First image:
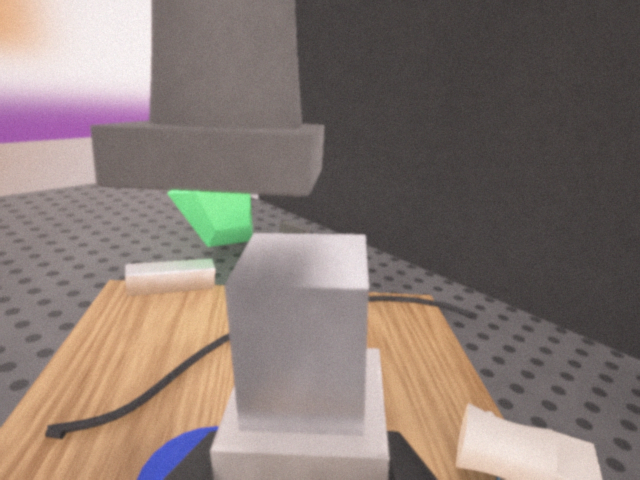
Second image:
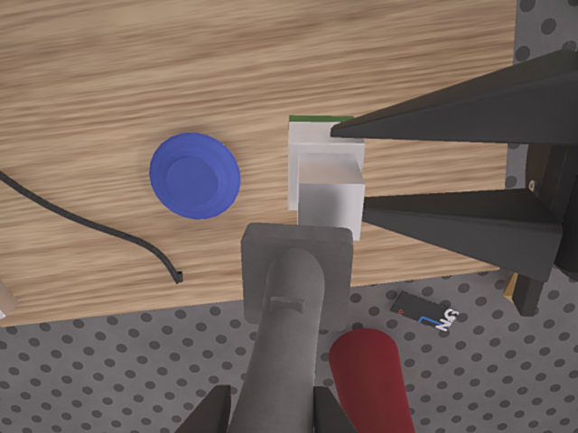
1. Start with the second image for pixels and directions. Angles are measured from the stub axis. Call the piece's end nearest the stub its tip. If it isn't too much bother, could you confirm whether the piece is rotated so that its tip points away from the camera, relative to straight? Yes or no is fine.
Yes
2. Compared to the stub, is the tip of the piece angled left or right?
Right.
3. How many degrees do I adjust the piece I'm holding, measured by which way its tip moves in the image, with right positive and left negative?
-5°
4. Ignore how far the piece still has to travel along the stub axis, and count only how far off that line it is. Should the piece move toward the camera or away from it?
toward
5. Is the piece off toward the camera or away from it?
away
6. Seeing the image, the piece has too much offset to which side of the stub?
The left
